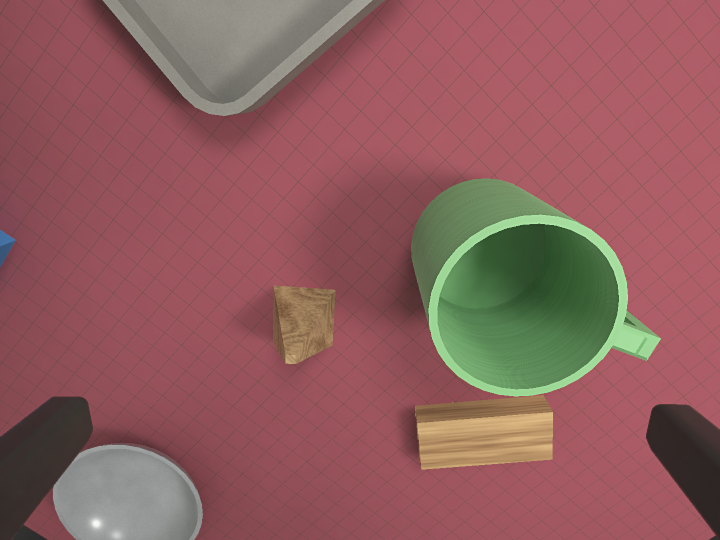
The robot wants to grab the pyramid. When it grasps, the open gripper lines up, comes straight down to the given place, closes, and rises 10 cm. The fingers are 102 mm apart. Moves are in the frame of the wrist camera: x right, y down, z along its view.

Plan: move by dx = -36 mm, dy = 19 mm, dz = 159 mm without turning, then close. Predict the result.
The fingers miss it, and close on air.

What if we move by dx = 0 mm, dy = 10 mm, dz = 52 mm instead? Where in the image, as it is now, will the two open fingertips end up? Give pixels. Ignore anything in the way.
(189, 397) and (545, 401)

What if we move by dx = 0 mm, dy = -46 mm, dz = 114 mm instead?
(239, 223) and (487, 224)

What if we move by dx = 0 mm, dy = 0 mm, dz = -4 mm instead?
(79, 421) and (661, 429)

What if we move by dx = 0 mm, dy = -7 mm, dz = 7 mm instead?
(107, 369) and (625, 375)
